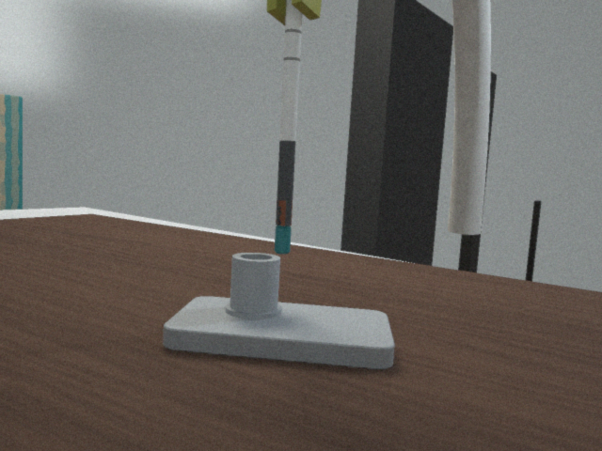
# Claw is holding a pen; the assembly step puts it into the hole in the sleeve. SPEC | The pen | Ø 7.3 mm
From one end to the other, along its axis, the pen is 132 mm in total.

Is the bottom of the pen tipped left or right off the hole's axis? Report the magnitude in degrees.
0 deg
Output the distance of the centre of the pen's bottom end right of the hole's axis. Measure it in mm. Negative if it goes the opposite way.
11.5
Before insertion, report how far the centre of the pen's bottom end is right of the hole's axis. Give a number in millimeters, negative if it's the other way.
11.5
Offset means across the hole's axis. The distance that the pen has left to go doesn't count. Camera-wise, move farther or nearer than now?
Nearer
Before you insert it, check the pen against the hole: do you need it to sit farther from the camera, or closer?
Closer
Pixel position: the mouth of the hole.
(256, 256)
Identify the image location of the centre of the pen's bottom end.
(282, 253)
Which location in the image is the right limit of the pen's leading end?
(287, 253)
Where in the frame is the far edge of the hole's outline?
(256, 254)
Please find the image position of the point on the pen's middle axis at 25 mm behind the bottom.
(284, 199)
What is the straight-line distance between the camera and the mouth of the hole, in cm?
23.4 cm
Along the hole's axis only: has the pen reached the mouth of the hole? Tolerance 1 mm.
yes
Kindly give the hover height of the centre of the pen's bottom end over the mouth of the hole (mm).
0.2
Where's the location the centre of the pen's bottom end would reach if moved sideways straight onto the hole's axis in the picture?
(256, 256)
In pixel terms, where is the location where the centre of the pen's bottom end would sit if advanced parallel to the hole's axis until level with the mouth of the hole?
(282, 253)
